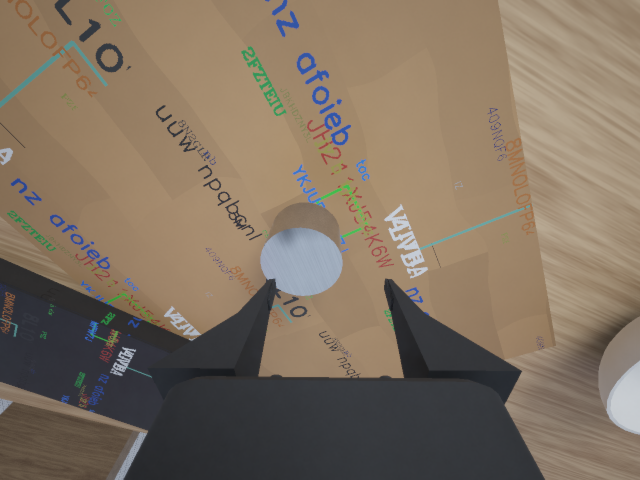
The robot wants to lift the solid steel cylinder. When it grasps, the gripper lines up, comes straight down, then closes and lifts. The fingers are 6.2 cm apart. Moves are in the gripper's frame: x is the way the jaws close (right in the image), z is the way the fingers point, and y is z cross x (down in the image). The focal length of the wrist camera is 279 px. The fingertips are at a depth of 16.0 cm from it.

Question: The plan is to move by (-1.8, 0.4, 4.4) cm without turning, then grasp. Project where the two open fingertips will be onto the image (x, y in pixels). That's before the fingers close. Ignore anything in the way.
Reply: (261, 249) and (347, 249)

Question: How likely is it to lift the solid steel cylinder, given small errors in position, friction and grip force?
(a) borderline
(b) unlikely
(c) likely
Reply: c

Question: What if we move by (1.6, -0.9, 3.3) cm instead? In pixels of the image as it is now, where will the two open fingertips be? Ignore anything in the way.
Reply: (307, 241) and (402, 240)

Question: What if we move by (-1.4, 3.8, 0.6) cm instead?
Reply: (261, 323) and (355, 323)

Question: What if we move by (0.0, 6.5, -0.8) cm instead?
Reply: (283, 368) and (377, 369)

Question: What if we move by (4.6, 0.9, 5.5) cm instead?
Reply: (349, 247) and (432, 246)
